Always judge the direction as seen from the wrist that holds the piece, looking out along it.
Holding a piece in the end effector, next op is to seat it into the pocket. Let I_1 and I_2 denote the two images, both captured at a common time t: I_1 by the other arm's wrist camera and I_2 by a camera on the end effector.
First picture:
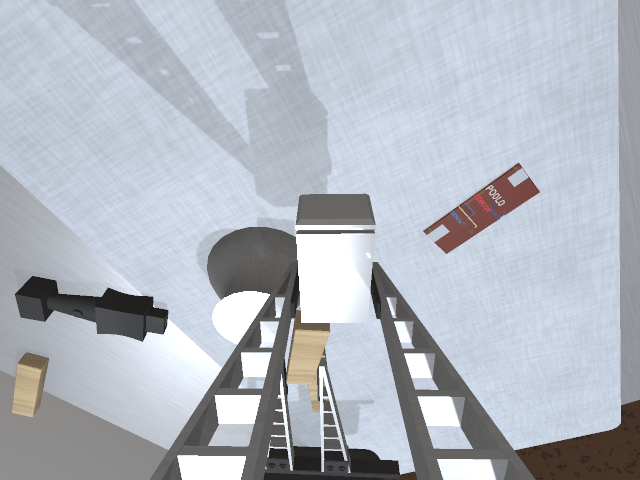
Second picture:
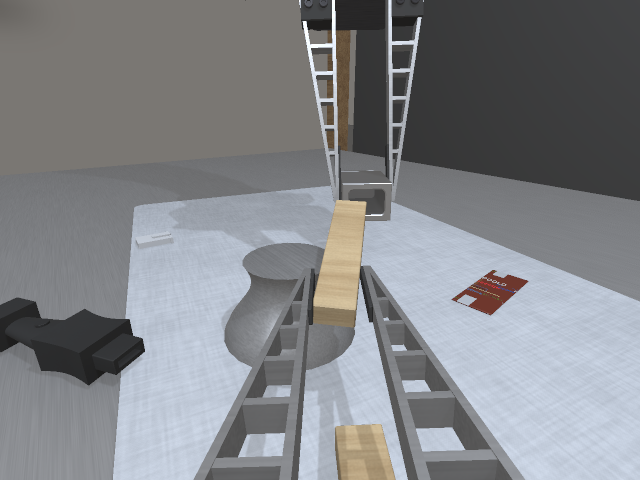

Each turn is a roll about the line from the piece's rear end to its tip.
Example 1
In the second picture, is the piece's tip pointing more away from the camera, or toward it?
away
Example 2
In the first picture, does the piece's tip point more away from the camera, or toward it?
toward
